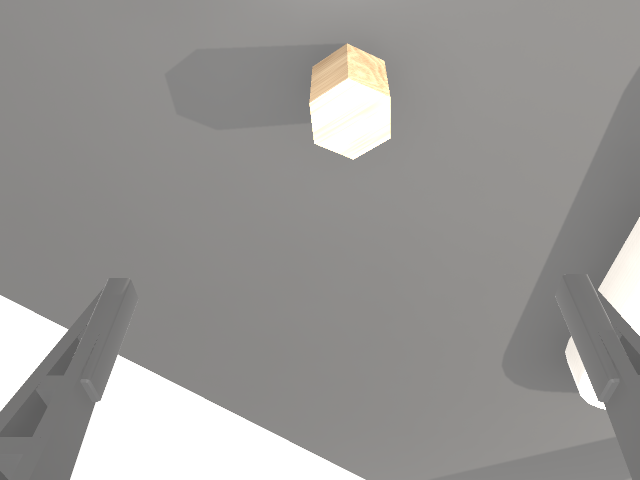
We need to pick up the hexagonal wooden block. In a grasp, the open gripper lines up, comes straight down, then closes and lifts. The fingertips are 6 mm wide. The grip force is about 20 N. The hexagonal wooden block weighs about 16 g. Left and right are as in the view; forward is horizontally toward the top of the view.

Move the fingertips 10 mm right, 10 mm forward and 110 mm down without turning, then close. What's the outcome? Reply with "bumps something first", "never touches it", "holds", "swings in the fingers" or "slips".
slips
